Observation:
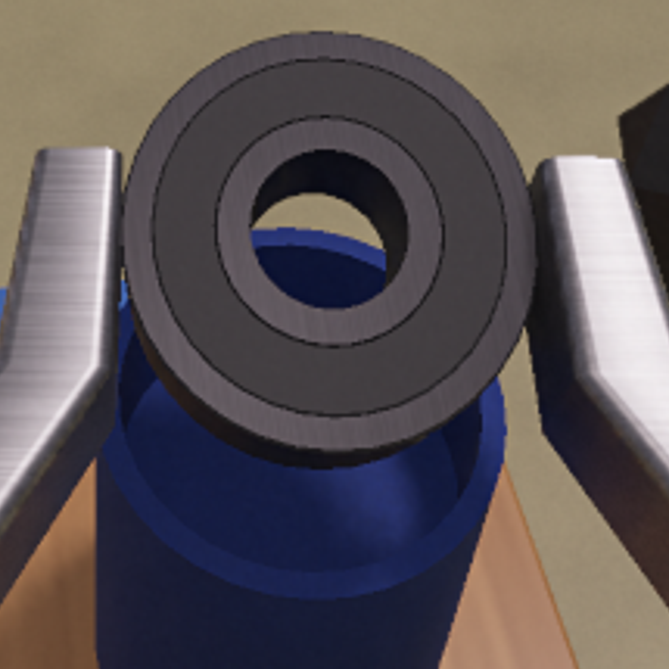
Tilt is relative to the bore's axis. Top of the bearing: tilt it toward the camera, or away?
Away

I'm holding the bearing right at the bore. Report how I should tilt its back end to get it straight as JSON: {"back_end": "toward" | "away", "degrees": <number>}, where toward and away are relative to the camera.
{"back_end": "away", "degrees": 26}

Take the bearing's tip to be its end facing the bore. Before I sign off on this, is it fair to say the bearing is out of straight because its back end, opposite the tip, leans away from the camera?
No

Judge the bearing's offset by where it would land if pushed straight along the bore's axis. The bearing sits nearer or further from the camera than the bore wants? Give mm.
Further, 3.0 mm.
